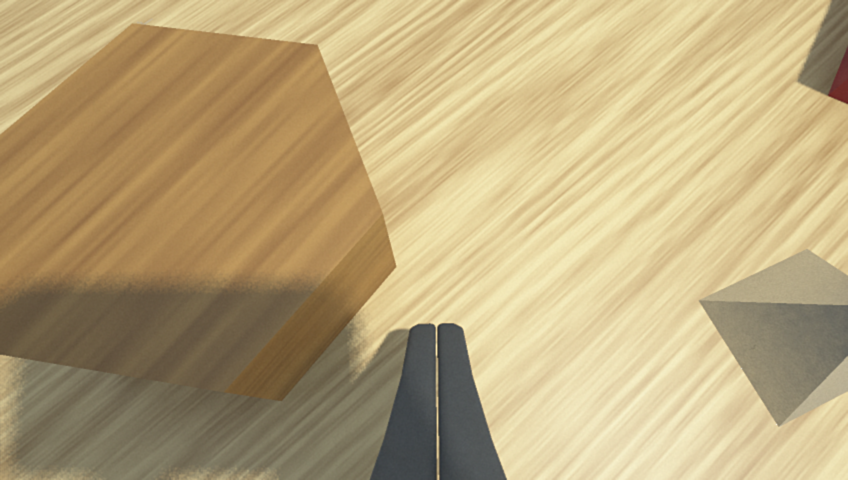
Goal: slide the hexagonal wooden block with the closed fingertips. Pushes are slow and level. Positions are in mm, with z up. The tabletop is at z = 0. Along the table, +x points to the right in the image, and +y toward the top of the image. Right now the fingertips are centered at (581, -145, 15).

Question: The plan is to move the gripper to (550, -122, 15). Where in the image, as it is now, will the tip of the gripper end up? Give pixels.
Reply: (303, 235)

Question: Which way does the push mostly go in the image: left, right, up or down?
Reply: left

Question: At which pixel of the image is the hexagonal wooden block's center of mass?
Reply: (209, 218)

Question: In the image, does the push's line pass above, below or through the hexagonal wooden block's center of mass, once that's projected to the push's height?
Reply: Above it

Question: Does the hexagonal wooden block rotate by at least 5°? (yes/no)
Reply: yes

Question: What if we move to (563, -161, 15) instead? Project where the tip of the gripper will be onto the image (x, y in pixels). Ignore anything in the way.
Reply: (351, 408)

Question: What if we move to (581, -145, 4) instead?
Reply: (436, 337)

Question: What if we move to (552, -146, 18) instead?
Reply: (301, 335)

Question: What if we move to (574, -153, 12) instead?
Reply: (404, 369)

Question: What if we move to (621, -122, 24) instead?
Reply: (616, 221)

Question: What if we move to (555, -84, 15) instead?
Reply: (334, 98)
